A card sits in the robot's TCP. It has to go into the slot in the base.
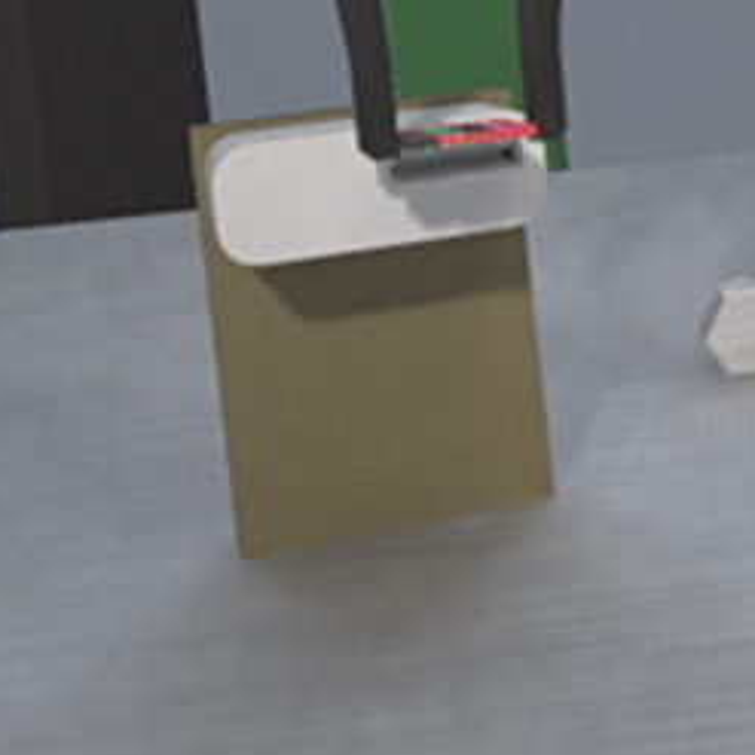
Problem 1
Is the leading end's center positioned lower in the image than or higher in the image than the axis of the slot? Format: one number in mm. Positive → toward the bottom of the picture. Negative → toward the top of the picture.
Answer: -7
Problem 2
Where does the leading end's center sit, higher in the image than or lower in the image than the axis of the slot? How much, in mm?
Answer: higher, 7 mm
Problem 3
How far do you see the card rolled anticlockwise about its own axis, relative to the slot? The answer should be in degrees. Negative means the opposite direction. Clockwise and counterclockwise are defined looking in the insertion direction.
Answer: -1
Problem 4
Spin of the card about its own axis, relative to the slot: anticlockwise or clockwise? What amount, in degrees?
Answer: clockwise, 1°
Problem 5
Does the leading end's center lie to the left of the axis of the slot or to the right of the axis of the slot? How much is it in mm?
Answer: left, 3 mm
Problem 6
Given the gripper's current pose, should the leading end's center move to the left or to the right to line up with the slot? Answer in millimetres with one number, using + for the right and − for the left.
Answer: 3
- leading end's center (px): (441, 130)
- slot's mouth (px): (452, 162)
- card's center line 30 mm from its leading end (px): (468, 137)
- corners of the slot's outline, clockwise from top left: (389, 165), (513, 147), (514, 160), (390, 178)
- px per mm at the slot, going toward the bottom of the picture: 5.1
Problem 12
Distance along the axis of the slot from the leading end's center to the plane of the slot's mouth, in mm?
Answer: Unclear when looking along the axis: roughly 0 to 14 mm. A look from the side would settle it.
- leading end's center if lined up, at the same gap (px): (454, 163)
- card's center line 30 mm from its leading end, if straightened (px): (468, 140)
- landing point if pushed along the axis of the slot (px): (439, 129)
